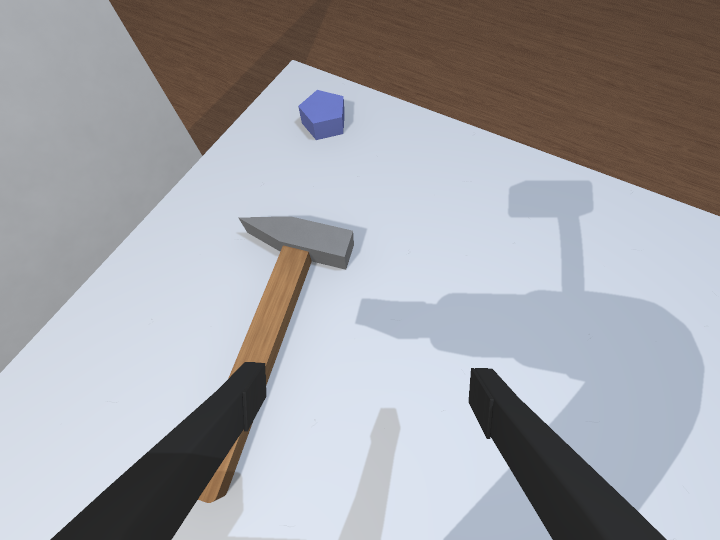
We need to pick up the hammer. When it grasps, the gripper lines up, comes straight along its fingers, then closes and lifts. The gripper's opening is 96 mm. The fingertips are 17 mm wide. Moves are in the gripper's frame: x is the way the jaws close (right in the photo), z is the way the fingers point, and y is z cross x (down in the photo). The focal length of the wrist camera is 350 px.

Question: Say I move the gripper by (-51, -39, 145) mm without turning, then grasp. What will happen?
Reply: It's held firmly, and lifts cleanly.

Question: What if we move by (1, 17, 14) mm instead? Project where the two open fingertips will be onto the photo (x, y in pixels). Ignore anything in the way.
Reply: (276, 396) and (460, 401)

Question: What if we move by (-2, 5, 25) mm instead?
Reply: (276, 365) and (452, 370)

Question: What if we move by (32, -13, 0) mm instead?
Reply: (332, 356) and (540, 361)

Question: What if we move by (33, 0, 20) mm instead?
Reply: (339, 362) and (522, 366)

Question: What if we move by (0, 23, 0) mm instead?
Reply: (267, 422) and (466, 428)

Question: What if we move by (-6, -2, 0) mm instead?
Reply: (253, 374) and (457, 380)

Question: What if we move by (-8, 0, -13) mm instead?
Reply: (238, 393) and (458, 399)

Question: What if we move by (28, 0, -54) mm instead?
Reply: (302, 465) and (606, 475)
